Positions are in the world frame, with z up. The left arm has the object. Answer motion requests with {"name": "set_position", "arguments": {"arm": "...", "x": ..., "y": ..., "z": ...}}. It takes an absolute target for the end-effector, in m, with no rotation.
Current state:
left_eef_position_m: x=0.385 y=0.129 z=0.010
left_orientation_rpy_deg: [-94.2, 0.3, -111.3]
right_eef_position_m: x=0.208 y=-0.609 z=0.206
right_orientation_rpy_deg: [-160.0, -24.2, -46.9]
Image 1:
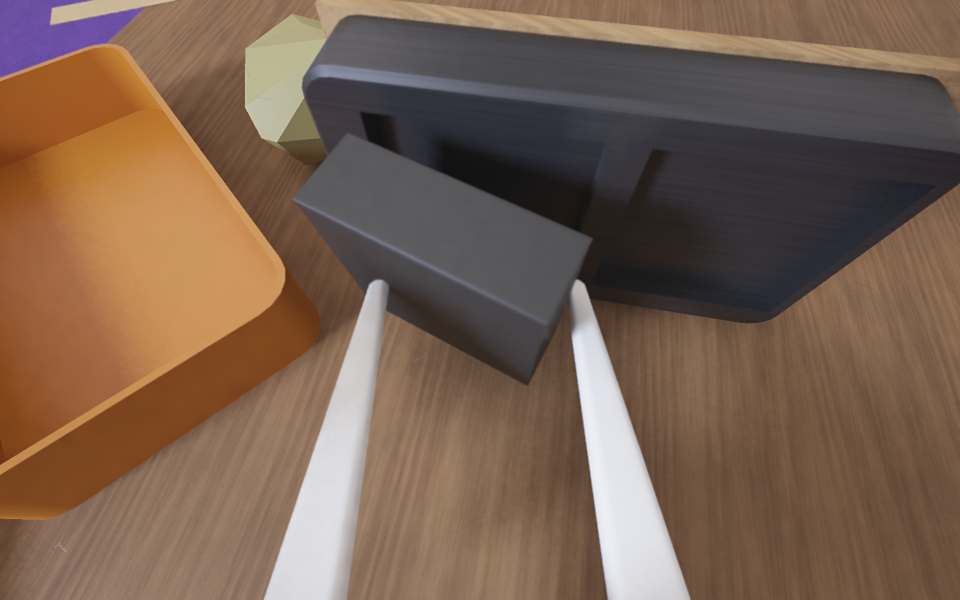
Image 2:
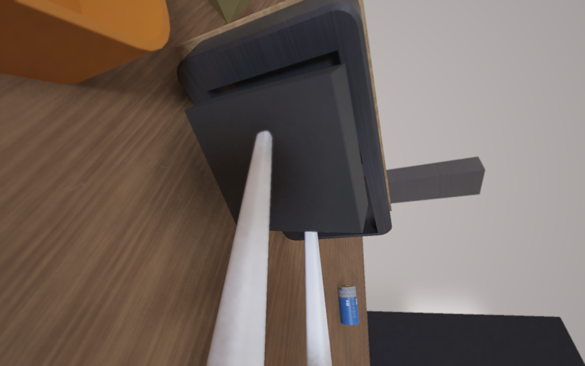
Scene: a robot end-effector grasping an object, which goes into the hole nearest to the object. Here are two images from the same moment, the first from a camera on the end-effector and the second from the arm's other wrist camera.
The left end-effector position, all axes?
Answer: x=0.385 y=0.129 z=0.010
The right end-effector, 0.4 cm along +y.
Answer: {"name": "set_position", "arguments": {"arm": "right", "x": 0.208, "y": -0.605, "z": 0.206}}
